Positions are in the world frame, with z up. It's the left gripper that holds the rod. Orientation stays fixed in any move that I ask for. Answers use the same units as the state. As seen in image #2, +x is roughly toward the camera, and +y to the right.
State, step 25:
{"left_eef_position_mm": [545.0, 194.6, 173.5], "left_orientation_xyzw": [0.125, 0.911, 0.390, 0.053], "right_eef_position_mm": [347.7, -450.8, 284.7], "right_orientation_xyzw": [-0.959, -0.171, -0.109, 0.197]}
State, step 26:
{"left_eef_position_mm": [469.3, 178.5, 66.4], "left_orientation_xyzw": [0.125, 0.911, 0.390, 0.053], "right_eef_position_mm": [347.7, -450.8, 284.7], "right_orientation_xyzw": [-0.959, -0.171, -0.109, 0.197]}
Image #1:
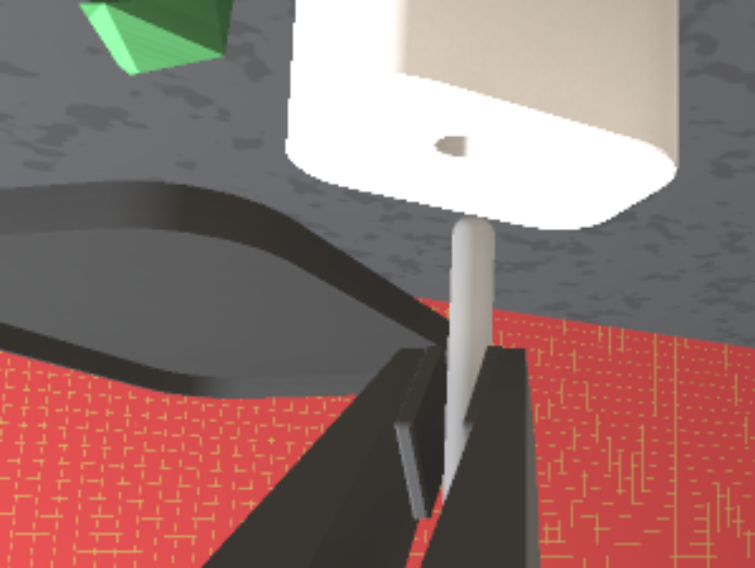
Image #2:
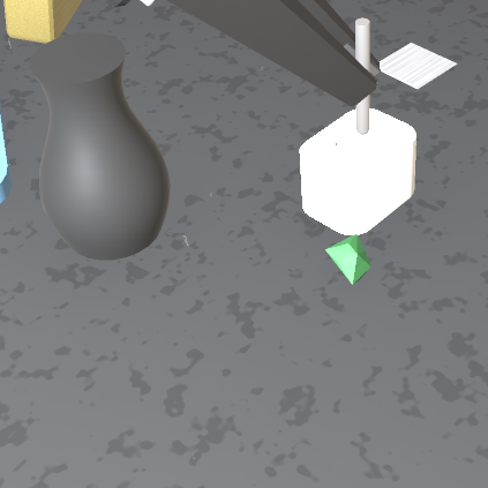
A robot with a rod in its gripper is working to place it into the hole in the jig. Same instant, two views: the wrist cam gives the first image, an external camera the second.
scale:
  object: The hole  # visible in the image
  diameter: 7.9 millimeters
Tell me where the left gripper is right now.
[469.3, 178.5, 66.4]

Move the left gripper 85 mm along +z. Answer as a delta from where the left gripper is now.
[0.0, 0.0, 85.0]

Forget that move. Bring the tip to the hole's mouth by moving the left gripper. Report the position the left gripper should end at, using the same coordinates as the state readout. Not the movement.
[466.7, 170.0, 59.6]

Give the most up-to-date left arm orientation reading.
[0.125, 0.911, 0.390, 0.053]
